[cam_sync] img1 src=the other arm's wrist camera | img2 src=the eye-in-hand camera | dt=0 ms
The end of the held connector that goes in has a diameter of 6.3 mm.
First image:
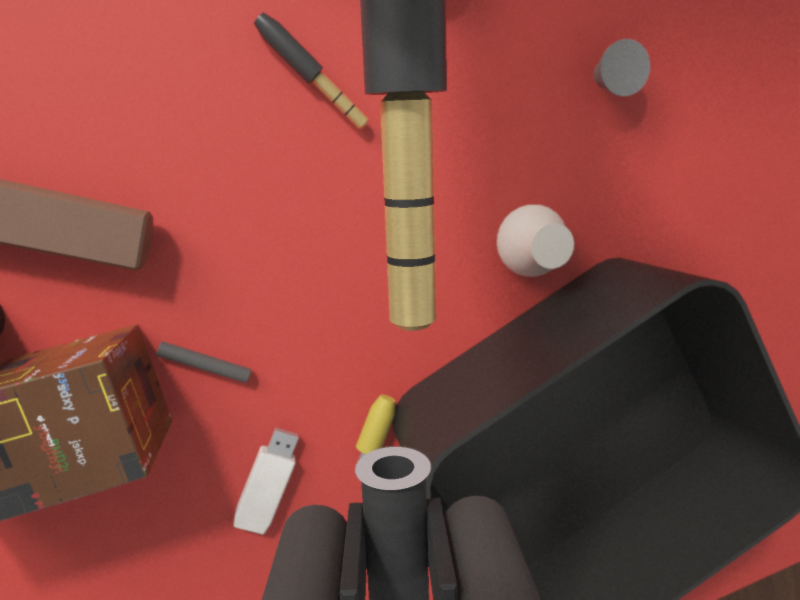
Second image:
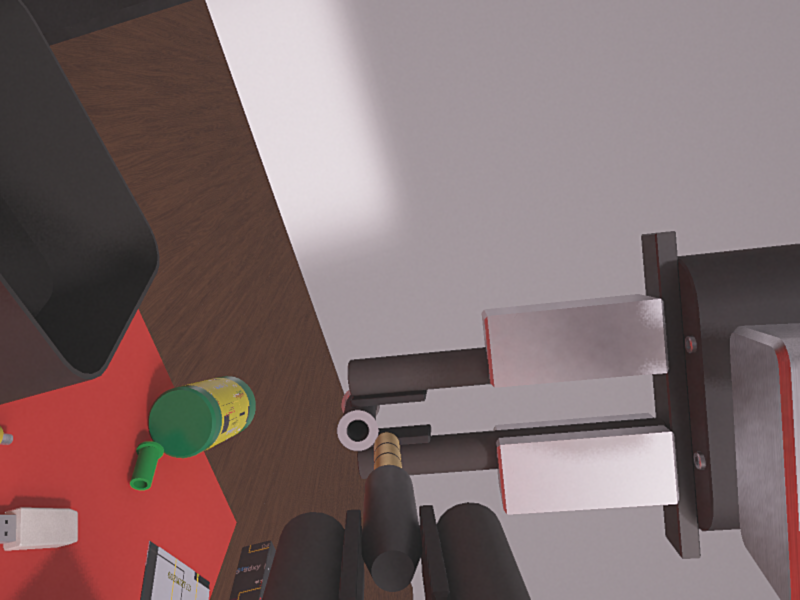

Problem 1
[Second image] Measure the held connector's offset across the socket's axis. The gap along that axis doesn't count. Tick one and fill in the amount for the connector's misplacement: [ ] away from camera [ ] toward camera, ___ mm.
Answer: Toward camera, 4.9 mm
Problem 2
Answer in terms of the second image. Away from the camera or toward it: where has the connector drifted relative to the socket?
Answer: Toward it
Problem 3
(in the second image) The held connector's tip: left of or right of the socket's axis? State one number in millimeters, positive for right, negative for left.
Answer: 8.1
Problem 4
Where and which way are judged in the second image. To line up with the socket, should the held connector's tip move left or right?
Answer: Left
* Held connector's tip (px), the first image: (413, 325)
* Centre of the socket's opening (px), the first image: (393, 467)
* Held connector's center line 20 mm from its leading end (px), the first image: (408, 176)
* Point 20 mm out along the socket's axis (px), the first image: (387, 354)
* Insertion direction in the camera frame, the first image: [0.04, 0.95, 0.30]
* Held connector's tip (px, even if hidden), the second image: (386, 443)
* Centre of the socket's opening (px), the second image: (357, 430)
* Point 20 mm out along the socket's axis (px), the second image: (355, 451)
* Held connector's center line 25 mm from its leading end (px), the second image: (388, 479)
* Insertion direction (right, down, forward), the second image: [-0.04, -0.06, 1.00]
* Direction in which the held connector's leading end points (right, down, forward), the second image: [-0.04, -0.06, 1.00]
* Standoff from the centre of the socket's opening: 27.8 mm
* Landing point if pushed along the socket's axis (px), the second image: (385, 415)
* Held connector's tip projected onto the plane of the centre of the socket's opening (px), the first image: (418, 498)
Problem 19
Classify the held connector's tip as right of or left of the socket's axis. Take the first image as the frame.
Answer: Right
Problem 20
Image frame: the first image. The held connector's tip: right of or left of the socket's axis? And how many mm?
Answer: 3.8 mm right
